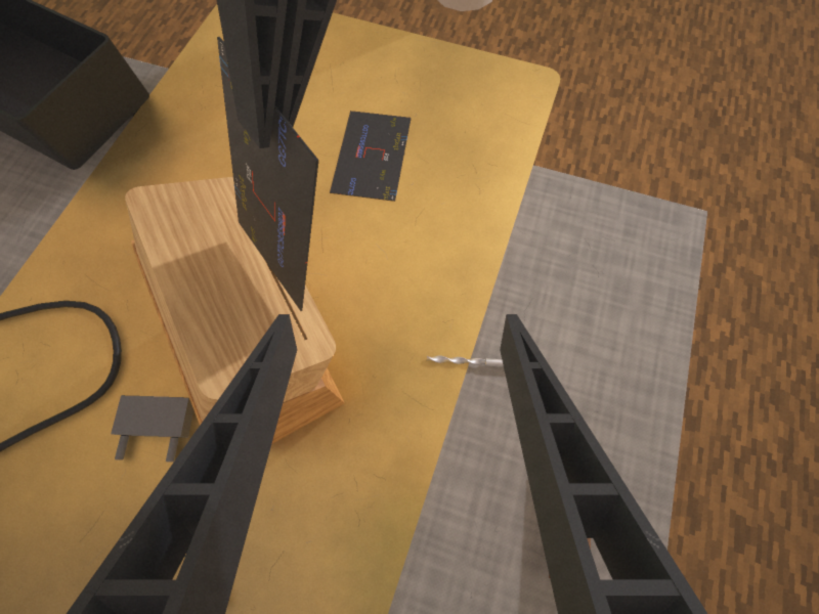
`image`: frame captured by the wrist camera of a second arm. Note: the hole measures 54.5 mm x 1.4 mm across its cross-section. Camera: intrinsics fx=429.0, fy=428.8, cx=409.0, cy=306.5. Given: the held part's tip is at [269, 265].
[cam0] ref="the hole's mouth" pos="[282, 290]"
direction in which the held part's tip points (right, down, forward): [-0.26, 0.48, 0.84]
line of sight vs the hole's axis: 34°
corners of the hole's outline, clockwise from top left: [258, 247], [261, 247], [306, 337], [304, 338]

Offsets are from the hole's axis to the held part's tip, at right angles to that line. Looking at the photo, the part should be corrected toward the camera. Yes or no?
Yes
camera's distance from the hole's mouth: 21.0 cm
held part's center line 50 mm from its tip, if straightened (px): [284, 183]

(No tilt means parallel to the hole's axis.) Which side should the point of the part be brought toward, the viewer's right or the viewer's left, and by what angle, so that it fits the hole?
The viewer's left, 6°

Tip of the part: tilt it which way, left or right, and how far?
6° to the left

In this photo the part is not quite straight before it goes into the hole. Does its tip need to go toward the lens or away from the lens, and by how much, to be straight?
Toward the lens, 4°
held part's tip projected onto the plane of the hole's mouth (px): [266, 279]

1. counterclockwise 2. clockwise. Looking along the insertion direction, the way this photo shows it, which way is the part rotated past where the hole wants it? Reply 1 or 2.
1
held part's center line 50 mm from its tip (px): [267, 186]

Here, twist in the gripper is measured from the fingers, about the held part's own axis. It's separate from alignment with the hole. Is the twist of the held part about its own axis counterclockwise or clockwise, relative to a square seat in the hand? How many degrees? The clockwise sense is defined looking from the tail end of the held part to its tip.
counterclockwise, 3°

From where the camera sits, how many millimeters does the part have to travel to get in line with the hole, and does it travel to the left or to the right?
8 mm, to the right
